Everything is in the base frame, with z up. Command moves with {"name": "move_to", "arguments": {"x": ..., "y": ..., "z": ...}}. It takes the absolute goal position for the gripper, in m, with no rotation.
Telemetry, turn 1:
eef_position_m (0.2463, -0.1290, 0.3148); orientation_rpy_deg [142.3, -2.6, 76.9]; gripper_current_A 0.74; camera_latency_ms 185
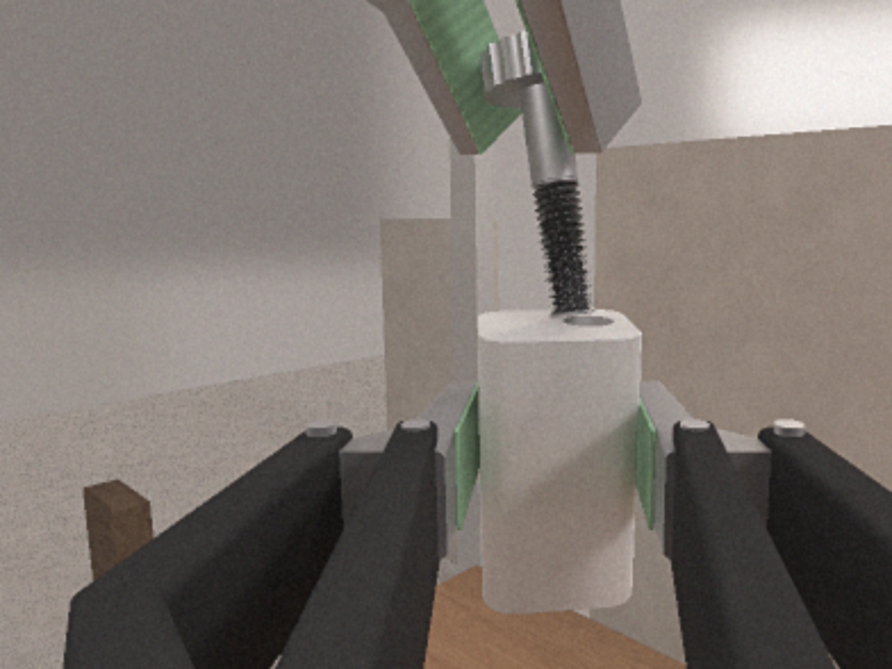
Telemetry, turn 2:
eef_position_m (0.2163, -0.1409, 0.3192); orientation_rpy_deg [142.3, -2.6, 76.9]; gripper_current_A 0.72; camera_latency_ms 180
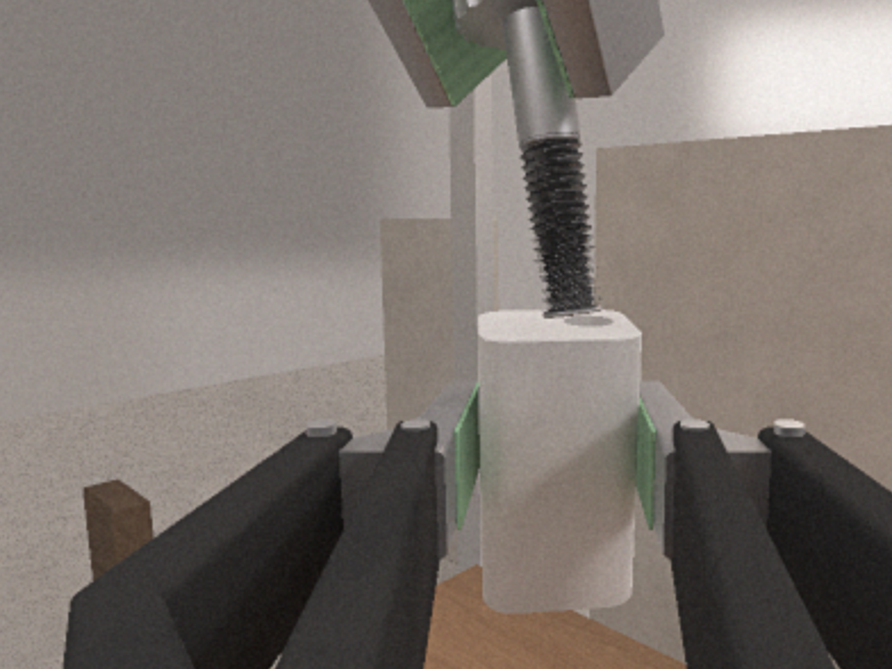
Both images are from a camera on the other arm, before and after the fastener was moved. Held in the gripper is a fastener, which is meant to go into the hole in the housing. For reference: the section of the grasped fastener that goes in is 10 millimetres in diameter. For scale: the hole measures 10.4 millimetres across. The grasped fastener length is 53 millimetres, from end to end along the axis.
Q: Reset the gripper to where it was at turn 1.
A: {"name": "move_to", "arguments": {"x": 0.2463, "y": -0.1290, "z": 0.3148}}
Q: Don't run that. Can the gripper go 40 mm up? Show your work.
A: Now at (0.2163, -0.1409, 0.3192)
Move by (0.0000, 0.0000, 0.0400)
x: 0.2163 + 0.0000 = 0.2163
y: -0.1409 + 0.0000 = -0.1409
z: 0.3192 + 0.0400 = 0.3592
So: {"name": "move_to", "arguments": {"x": 0.2163, "y": -0.1409, "z": 0.3592}}
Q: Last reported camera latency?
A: 180 ms
